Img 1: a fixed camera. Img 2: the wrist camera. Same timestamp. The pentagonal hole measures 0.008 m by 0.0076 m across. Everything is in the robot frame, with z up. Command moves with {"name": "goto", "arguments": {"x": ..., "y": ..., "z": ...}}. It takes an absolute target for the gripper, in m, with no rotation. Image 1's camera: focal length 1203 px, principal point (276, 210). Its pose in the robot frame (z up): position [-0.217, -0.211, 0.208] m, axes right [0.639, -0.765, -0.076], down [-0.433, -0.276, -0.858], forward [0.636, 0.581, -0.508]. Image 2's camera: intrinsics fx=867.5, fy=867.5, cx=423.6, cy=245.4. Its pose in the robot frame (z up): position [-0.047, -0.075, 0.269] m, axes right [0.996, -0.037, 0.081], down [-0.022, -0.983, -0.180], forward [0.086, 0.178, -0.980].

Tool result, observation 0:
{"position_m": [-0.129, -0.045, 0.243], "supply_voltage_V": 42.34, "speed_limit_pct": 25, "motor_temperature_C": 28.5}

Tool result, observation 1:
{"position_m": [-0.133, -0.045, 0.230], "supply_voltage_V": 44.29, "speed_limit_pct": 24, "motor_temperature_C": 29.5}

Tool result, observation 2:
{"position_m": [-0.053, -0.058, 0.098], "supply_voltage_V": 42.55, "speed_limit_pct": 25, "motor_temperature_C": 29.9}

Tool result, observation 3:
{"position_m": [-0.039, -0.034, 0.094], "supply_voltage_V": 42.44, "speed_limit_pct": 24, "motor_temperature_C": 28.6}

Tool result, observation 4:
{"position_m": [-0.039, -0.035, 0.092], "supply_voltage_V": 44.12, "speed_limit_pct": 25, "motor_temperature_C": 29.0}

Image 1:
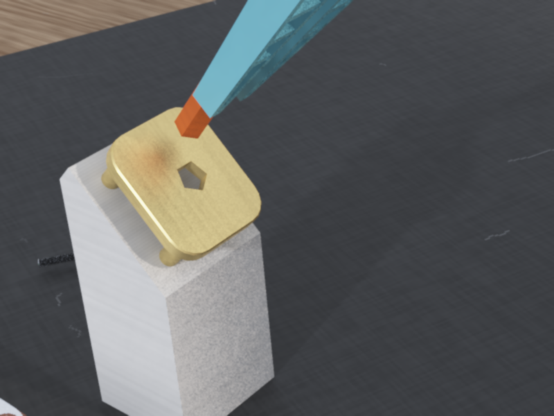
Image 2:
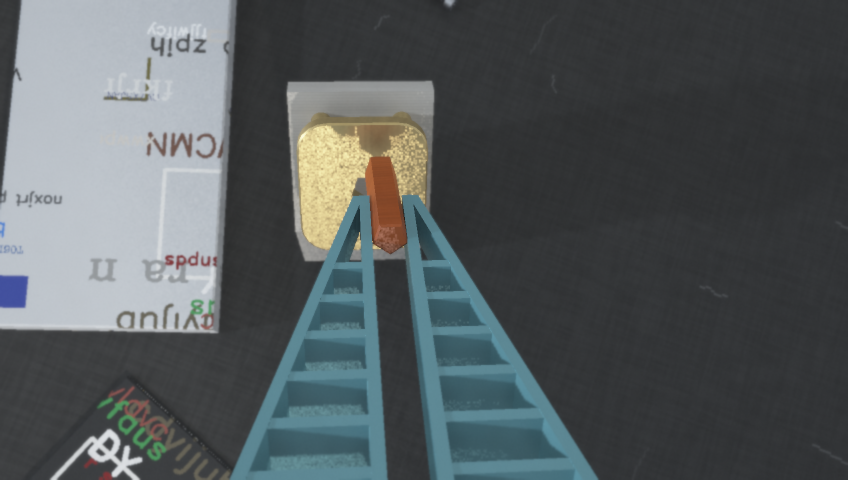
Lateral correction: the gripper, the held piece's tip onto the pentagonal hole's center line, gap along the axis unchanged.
{"name": "goto", "arguments": {"x": -0.041, "y": -0.042, "z": 0.085}}
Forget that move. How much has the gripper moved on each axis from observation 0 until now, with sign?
[0.090, 0.010, -0.151]
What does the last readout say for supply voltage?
44.12 V
